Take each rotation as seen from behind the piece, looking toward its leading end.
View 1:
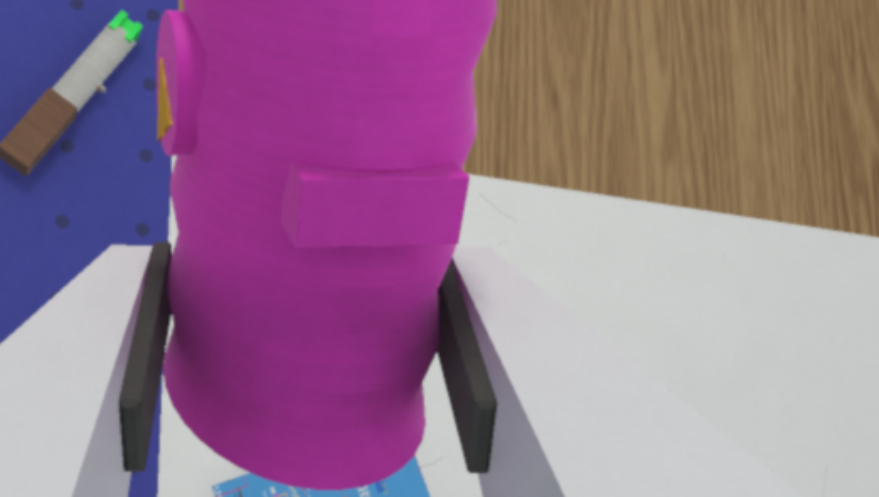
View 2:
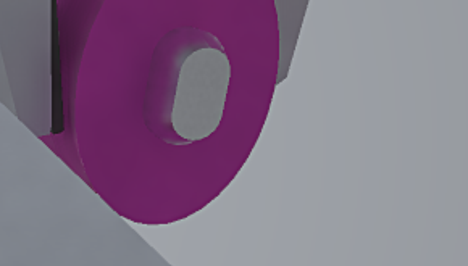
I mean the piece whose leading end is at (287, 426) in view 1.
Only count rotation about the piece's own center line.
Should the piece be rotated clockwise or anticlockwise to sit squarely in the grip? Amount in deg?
13 deg clockwise
